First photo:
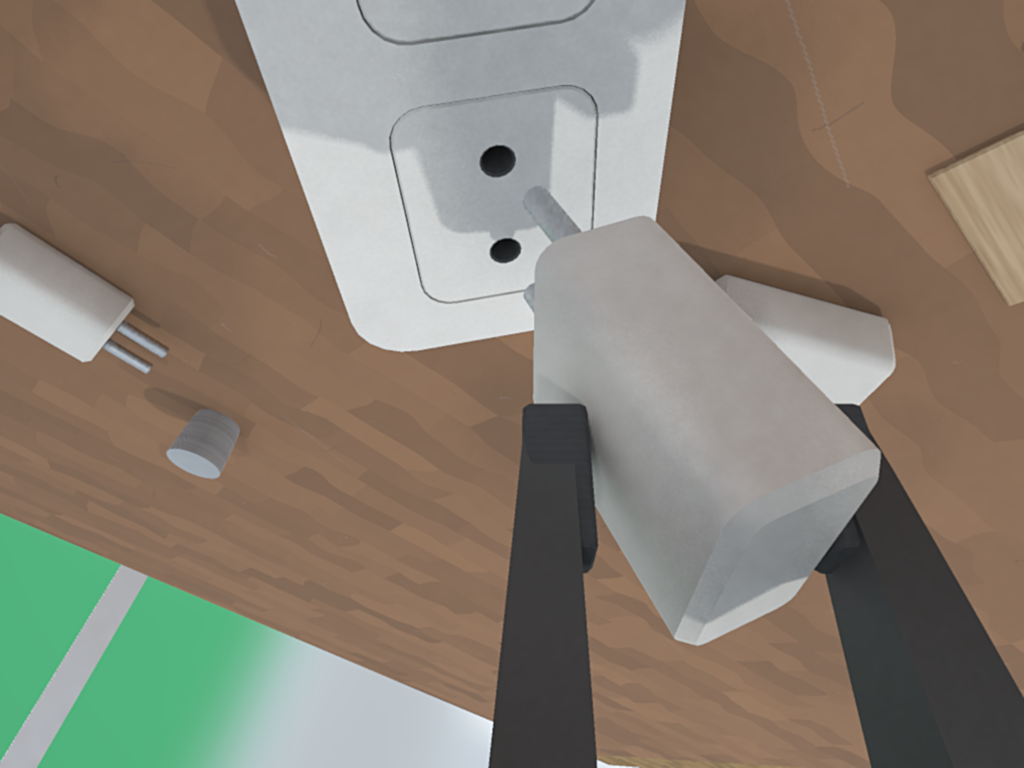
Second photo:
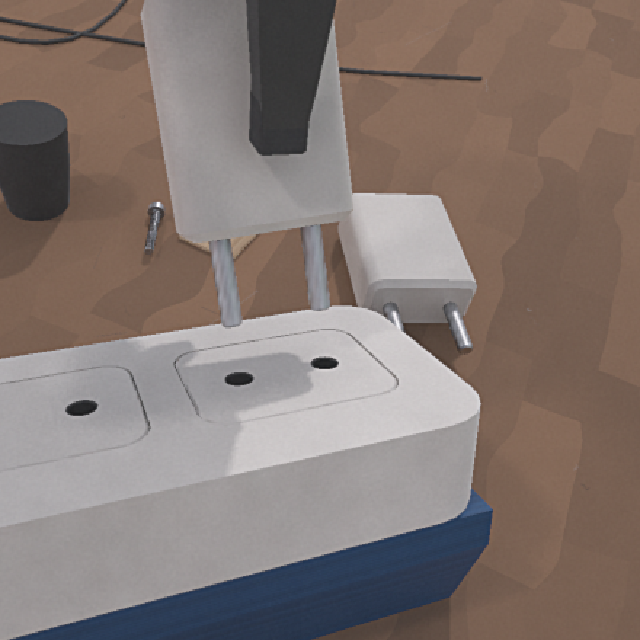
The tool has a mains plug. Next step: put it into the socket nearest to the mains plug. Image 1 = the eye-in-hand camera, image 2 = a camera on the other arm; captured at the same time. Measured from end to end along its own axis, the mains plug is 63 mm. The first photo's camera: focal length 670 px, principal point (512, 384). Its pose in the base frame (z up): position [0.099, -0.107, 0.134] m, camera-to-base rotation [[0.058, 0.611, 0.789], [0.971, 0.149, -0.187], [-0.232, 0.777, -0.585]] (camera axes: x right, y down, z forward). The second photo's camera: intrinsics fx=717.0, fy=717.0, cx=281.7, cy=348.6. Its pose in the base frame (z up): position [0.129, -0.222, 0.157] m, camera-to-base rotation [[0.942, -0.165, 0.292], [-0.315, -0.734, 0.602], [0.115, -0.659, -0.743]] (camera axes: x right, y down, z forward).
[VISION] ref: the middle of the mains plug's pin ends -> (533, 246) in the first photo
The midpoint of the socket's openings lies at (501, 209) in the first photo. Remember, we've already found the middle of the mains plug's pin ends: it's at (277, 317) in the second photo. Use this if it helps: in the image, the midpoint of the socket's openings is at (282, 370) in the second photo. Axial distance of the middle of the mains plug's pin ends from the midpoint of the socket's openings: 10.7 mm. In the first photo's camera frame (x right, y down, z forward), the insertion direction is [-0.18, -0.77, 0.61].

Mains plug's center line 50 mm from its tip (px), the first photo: (708, 481)
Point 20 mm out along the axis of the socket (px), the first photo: (523, 287)
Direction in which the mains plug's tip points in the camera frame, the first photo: [-0.40, -0.69, 0.61]
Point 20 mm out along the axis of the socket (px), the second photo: (280, 280)
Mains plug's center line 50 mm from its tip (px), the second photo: (242, 62)
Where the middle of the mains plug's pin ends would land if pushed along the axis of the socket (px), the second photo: (278, 363)
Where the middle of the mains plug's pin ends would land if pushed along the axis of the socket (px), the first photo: (521, 207)

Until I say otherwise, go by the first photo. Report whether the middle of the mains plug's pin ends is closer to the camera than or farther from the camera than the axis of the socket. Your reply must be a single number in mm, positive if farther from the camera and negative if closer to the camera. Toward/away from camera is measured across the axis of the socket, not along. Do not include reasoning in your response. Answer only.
+0.9

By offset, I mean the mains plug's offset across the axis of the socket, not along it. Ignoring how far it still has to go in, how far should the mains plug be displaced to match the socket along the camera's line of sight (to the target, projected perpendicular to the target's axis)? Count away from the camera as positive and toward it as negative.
-0.9 mm

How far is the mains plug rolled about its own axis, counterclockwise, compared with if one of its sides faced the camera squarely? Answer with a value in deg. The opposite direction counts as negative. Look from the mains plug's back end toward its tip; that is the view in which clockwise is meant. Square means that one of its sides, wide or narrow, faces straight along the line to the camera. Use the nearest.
-29

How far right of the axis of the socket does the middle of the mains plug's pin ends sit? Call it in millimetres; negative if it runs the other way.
+3.4

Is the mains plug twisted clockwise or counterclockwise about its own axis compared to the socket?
Clockwise

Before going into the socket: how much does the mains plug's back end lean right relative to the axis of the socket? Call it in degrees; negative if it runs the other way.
+14

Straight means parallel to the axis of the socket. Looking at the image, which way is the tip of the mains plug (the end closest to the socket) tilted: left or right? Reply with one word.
left
